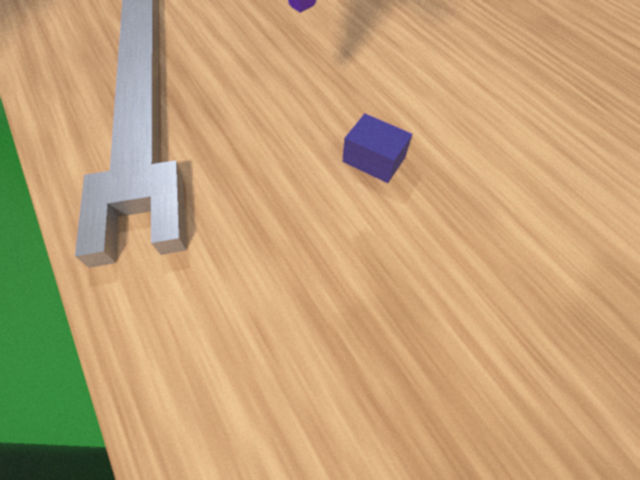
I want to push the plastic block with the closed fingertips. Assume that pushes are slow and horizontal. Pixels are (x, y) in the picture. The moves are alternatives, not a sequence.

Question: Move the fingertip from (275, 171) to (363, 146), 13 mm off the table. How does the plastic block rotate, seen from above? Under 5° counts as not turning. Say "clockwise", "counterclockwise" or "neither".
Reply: clockwise

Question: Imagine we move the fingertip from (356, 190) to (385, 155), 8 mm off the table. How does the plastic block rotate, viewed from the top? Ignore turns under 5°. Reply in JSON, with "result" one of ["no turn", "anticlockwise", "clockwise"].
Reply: {"result": "anticlockwise"}

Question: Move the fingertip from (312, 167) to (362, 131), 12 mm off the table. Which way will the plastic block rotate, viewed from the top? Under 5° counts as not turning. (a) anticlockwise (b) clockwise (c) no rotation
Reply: b
